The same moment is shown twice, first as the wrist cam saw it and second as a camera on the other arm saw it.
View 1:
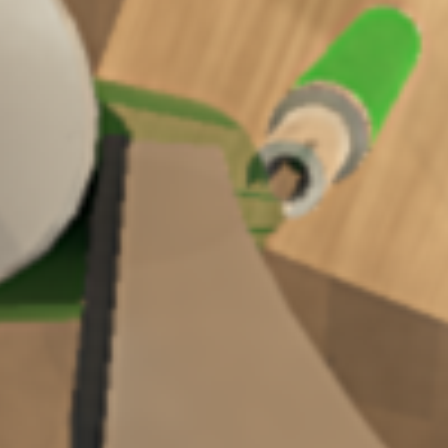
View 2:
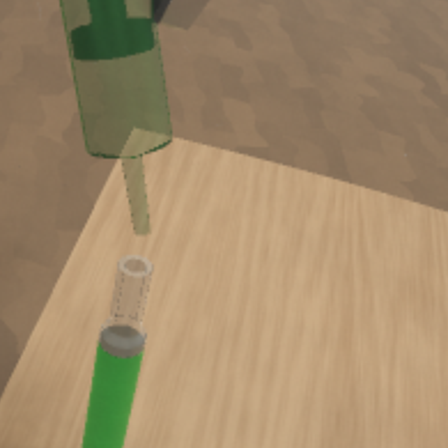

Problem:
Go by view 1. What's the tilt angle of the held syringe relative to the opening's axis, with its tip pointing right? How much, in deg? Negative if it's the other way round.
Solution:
+13.4
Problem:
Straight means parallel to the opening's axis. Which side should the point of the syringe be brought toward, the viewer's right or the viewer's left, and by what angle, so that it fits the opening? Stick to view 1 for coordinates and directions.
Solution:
The viewer's left, 13.4°
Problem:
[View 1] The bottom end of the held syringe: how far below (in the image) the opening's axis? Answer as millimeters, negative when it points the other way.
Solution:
+1.1
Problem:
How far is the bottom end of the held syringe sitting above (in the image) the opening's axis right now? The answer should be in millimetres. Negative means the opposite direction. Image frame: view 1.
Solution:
-1.1
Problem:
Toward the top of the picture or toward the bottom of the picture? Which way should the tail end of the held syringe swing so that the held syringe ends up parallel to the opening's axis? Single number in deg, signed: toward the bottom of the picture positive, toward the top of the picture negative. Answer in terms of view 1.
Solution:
+15.0
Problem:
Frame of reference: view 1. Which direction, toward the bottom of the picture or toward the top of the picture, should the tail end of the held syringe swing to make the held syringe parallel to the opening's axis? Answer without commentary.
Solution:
down
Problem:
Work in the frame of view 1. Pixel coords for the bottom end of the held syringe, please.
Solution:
[267, 214]
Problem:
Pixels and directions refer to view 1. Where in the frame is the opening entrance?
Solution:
[285, 179]
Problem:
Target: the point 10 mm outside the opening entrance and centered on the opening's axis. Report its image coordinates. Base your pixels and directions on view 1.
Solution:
[270, 200]
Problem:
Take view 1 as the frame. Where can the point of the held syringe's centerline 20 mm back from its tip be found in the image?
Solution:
[184, 207]
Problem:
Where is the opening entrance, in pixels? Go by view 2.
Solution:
[135, 265]
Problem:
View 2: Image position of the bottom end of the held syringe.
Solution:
[142, 232]
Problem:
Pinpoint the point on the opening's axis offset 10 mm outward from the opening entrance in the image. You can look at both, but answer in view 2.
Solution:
[141, 235]
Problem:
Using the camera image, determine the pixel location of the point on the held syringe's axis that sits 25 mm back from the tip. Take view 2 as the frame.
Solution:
[128, 136]
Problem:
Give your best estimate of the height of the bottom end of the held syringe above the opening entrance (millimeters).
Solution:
11.7
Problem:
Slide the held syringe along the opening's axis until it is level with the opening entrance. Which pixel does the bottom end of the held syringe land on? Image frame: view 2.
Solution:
[136, 268]
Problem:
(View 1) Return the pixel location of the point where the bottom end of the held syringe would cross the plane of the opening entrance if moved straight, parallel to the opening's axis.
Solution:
[285, 188]
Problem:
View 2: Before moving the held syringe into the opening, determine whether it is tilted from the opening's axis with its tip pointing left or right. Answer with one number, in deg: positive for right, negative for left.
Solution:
+16.8
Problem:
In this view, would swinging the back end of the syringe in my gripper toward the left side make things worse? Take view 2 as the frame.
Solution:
Yes
